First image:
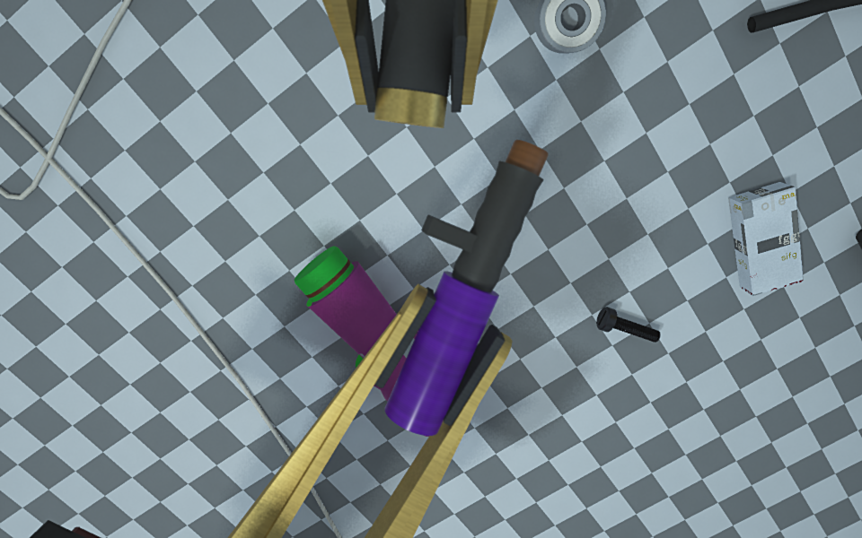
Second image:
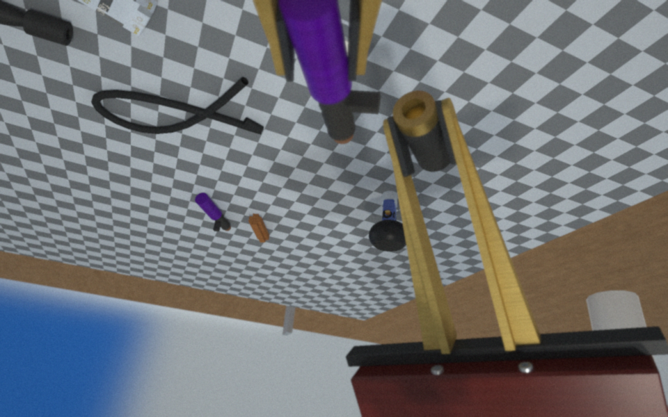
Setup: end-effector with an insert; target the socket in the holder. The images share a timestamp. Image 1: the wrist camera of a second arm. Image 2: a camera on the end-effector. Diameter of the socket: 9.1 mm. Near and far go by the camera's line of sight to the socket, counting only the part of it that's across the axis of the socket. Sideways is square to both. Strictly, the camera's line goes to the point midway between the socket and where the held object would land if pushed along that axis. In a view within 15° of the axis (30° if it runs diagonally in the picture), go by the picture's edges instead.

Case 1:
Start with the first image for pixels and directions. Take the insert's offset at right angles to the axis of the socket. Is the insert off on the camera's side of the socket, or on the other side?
the camera's side
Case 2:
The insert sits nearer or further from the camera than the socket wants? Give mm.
Nearer, 3 mm.
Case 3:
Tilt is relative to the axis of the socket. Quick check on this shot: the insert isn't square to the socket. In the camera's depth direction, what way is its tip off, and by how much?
Away from the camera, 6°
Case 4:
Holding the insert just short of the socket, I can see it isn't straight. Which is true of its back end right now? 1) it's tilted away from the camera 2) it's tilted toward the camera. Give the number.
2
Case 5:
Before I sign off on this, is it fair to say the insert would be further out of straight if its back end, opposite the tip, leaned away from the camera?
No
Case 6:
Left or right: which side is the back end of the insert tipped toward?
Left
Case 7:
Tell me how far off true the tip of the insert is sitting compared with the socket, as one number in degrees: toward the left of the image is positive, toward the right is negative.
-16°
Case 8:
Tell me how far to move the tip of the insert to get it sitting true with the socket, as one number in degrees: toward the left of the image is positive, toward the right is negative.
16°
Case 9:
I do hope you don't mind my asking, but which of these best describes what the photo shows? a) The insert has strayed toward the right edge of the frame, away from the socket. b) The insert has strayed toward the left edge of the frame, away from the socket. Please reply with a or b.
a
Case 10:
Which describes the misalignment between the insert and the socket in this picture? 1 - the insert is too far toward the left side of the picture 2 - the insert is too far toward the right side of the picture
2
